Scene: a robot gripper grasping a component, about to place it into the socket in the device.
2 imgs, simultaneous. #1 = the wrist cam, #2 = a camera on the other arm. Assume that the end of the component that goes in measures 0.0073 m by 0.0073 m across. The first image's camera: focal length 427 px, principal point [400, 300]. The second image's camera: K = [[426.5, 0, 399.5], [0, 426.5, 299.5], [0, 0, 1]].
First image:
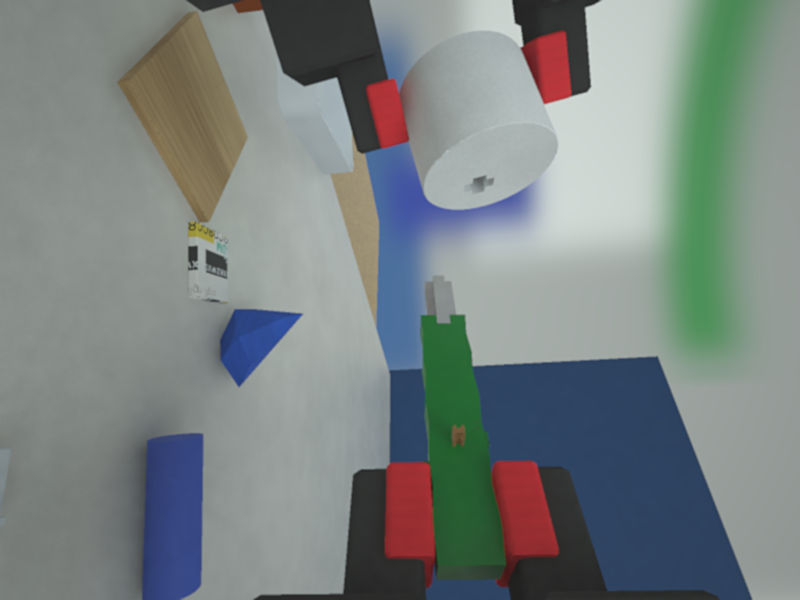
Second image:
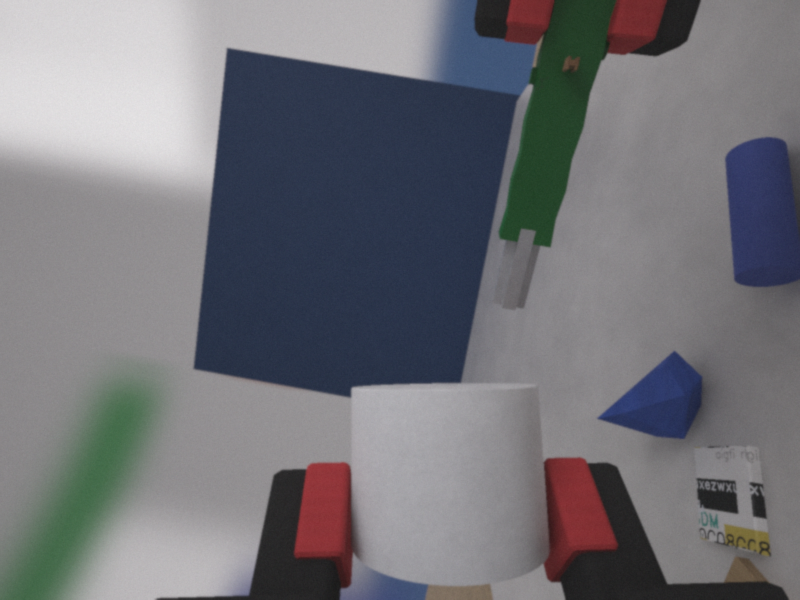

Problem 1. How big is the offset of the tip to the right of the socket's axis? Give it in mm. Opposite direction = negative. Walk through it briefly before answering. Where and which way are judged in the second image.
Tip at [507, 303], socket at [452, 385]
Gap along the axis ≈ 18.4 mm
Pushed straight in, it lands at [512, 381]
Its miss has a component of 59.9 px right
Scale that way ≈ 4.75 px/mm
Offset = 59.9 / 4.75 = 12.6 mm
=> 12.6

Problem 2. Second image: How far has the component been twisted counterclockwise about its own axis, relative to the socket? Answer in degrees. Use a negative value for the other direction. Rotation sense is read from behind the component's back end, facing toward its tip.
-9

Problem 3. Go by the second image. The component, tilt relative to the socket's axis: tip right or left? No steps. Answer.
Left

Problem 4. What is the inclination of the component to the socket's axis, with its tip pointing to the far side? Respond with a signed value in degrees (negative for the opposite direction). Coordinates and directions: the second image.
31

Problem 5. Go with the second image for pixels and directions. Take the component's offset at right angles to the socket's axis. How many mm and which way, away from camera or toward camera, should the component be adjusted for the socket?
18.3 mm toward the camera.

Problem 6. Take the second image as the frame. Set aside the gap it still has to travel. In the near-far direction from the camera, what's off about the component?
It's too far from the camera.
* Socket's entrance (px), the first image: [478, 185]
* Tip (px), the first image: [437, 285]
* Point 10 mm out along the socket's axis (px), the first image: [490, 219]
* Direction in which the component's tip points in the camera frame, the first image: [0.00, -0.65, 0.76]
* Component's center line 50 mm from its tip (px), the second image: [565, 69]
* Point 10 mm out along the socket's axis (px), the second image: [450, 334]
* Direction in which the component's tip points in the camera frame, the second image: [-0.13, 0.91, 0.38]
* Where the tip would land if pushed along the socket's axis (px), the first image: [421, 227]

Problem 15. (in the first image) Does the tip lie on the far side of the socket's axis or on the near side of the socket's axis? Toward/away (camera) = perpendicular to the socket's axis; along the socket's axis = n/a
Far side
